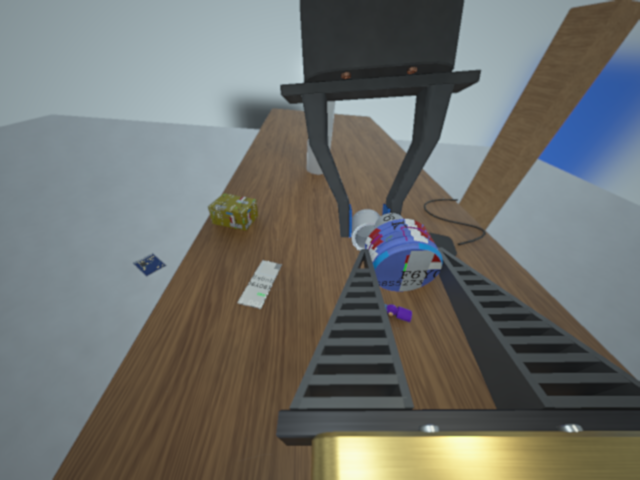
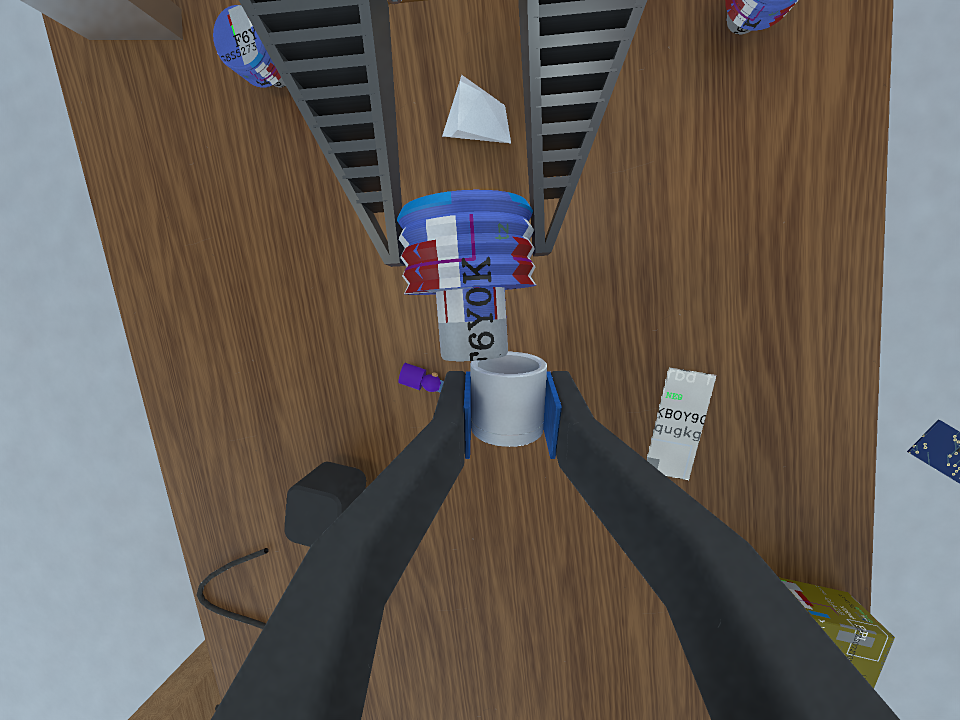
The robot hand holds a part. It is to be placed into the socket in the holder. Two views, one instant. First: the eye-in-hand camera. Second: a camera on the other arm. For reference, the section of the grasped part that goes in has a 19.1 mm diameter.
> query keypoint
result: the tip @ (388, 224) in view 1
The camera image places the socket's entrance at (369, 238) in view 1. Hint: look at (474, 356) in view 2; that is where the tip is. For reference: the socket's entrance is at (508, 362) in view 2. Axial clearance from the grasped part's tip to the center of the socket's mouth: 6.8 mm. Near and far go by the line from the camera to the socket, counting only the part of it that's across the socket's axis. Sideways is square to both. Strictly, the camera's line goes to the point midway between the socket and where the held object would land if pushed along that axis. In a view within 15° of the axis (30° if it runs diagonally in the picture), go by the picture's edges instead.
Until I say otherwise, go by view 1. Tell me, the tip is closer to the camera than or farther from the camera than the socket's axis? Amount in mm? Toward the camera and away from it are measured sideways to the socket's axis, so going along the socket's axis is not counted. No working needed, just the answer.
10.0 mm closer
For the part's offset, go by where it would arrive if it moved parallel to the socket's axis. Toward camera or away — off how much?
10.0 mm toward the camera.
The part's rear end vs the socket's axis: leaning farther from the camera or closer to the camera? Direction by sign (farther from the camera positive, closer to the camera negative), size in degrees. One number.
11.3
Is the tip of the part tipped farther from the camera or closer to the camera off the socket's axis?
closer
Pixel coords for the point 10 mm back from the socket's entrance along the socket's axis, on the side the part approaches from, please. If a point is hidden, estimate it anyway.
(370, 245)
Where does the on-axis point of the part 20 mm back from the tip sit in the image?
(396, 245)
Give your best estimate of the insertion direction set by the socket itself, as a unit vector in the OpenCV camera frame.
[0.08, -0.52, 0.85]
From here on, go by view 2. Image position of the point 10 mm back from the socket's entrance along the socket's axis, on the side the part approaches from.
(509, 332)
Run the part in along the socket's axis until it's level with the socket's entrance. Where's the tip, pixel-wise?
(474, 378)
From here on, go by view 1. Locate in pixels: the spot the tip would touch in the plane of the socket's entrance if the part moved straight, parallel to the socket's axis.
(386, 220)
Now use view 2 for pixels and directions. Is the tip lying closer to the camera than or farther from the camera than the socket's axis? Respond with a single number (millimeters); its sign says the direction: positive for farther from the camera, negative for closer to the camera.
-14.8
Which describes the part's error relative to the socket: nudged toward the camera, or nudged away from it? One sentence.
It's nudged toward the camera.
